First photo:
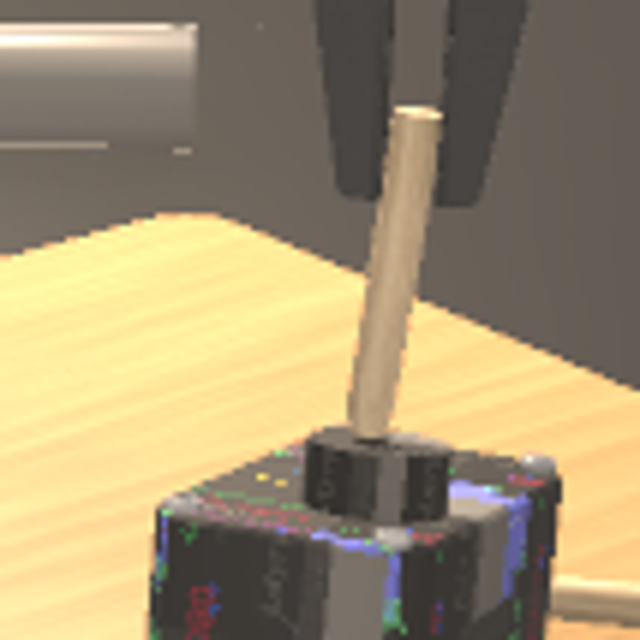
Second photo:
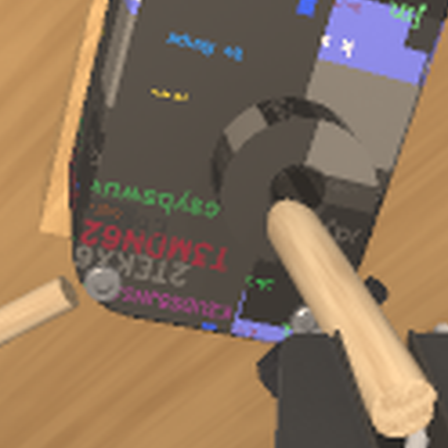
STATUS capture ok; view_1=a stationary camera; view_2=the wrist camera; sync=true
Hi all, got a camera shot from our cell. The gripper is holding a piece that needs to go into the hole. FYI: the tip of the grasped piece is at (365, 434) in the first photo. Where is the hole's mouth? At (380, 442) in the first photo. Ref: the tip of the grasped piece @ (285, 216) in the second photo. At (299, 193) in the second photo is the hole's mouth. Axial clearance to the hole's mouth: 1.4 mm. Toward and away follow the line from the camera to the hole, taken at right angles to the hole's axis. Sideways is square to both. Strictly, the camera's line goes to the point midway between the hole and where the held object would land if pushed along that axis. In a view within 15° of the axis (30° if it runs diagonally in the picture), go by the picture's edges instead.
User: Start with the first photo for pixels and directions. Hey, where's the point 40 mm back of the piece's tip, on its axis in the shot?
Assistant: (411, 161)
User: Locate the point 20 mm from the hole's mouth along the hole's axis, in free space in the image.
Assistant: (393, 306)
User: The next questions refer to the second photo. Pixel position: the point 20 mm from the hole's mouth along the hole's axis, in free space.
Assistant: (333, 253)
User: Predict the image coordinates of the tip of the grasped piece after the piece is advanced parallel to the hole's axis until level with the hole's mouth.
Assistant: (283, 212)
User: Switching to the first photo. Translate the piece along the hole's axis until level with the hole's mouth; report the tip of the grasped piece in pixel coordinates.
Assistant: (364, 443)
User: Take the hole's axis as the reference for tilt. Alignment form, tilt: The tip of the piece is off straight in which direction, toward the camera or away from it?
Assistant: The tip is off straight by 2° away from the camera.
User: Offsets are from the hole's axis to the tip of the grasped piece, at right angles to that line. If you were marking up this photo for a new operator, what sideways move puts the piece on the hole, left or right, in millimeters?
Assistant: Right, 2.2 mm
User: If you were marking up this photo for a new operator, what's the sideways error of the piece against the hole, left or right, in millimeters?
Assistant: Left, 2.2 mm
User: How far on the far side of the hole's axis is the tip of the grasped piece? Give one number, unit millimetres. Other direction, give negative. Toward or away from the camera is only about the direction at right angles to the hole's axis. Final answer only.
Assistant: -2.6
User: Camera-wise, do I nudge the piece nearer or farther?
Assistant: farther
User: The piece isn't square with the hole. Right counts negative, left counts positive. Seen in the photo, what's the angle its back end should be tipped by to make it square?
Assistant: 4°
